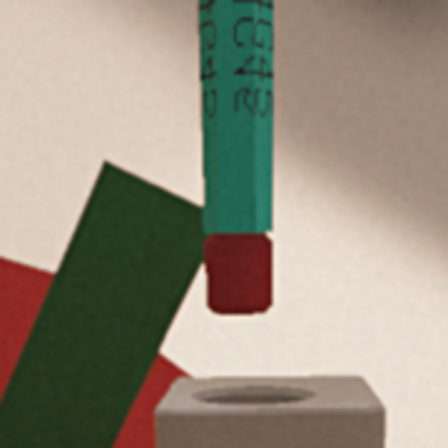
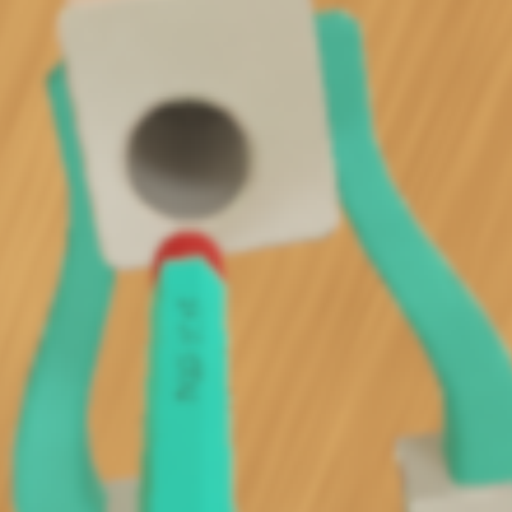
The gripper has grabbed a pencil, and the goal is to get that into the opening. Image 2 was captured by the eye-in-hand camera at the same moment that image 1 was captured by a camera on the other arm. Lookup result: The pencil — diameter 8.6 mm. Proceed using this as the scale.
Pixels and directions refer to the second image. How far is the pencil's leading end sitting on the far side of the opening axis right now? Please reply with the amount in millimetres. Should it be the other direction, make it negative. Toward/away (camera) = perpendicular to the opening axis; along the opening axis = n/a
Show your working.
The second image: leading end at (188, 261), opening at (187, 163)
The first image: leading end at (239, 314), opening at (252, 394)
Let g be the gap along the axis, d the offset away from the second image's camera, and s the offset to the right in the second image
s ≈ 0.2 mm
In the second image it looks 11.5 mm out along the axis: 0.29 g + 0.96 d = 11.5
In the first image it looks 10.0 mm out along the axis: 0.99 g - 0.14 d - 0.03 s = 10.0
Solving: g = 11.3 mm, d = 8.6 mm
Answer: +8.6

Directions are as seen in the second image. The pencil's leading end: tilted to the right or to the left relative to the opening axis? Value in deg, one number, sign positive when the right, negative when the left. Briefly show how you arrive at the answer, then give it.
Leading end at (188, 261)
50 mm back along its center line: (185, 442)
If it were straight, that would be at (185, 442)
The difference has a component of 0.0 px to the right
At about 10.6 px/mm, that's 0.0 / 10.6 = 0.0 mm
Its back end leans asin(0.0 / 50) = 0° that way
Answer: 0

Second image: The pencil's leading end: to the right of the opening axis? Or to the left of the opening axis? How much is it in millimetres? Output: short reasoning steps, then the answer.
Leading end at (188, 261), opening at (187, 163)
Gap along the axis ≈ 11.3 mm
Pushed straight in, it lands at (188, 230)
Its miss has a component of 1.7 px to the right
Scale that way ≈ 8.07 px/mm
Offset = 1.7 / 8.07 = 0.2 mm
Answer: Right, 0.2 mm
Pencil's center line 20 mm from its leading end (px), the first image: (237, 138)
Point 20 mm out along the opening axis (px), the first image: (251, 240)
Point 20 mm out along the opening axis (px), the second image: (186, 215)
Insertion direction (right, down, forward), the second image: [0.02, -0.47, 0.88]
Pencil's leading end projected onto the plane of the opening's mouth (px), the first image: (241, 404)
